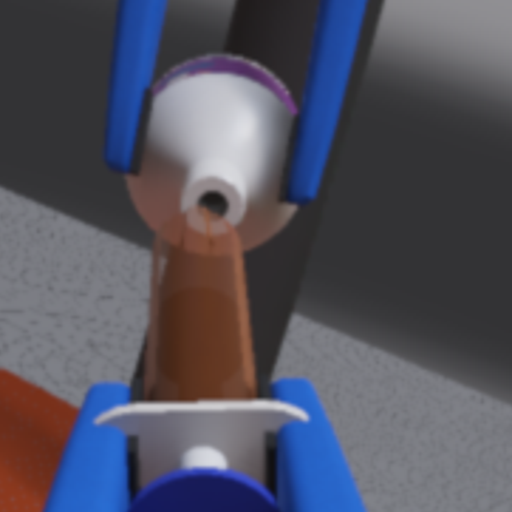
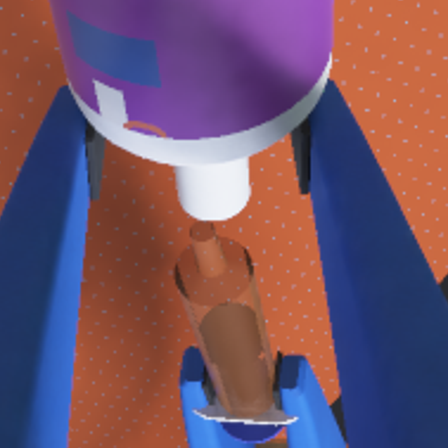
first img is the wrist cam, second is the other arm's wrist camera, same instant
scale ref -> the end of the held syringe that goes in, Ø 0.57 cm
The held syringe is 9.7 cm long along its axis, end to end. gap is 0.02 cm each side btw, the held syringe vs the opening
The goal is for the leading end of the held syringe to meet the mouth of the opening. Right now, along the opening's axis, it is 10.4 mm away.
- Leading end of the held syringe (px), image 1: [196, 216]
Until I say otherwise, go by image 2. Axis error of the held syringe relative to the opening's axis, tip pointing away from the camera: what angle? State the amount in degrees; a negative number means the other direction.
-6.1
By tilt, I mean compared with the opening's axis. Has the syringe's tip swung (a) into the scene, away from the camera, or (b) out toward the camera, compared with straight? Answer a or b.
b
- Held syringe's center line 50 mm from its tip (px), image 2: [233, 340]
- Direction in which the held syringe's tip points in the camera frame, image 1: [-0.01, -0.40, 0.92]
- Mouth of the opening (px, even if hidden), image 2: [214, 193]
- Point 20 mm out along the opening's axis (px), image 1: [209, 234]
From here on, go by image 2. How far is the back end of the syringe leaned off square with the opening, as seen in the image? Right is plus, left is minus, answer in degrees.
4.0°
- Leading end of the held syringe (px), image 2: [202, 230]
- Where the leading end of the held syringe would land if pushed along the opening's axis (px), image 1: [197, 202]
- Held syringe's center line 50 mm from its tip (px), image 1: [199, 345]
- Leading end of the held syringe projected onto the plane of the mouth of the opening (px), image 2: [197, 195]
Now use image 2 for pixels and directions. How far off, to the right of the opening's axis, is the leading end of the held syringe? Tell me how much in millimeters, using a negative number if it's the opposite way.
-3
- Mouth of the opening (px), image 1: [212, 205]
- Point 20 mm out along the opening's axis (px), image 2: [221, 259]
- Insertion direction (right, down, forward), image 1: [0.04, -0.28, 0.96]
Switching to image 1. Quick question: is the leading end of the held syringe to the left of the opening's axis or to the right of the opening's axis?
Left
